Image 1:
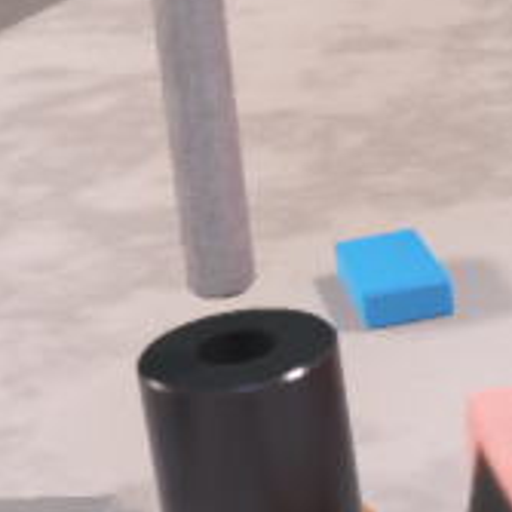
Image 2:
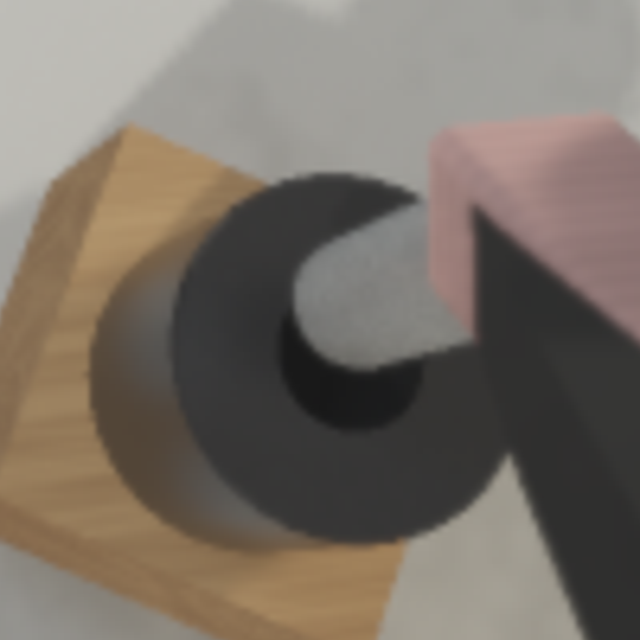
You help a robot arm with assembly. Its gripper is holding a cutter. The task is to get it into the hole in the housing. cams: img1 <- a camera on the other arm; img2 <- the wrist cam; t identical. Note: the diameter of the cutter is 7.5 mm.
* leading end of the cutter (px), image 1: (222, 288)
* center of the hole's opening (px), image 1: (236, 346)
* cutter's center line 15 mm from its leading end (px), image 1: (206, 156)
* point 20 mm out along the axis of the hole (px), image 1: (209, 175)
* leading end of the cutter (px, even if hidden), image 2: (354, 303)
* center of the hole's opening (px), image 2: (350, 355)
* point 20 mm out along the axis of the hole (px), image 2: (454, 325)
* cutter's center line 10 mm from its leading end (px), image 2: (397, 288)
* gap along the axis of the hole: 8.2 mm
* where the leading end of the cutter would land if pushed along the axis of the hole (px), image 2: (316, 317)
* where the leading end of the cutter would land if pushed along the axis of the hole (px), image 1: (233, 358)
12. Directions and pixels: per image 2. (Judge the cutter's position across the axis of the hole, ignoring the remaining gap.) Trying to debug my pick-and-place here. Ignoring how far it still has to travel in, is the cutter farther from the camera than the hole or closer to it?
Closer
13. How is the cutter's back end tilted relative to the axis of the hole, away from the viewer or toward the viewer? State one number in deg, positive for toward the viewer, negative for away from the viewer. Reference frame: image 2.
+3
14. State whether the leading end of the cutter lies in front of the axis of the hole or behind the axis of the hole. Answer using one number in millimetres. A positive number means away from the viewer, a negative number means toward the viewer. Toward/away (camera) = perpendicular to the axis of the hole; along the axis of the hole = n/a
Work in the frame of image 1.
-3.0
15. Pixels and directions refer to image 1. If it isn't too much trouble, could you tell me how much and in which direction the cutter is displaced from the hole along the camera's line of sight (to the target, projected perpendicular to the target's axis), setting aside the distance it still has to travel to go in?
3.0 mm toward the camera
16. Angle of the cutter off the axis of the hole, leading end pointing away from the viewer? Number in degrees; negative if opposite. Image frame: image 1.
+2
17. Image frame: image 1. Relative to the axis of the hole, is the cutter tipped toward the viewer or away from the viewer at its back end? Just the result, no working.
toward
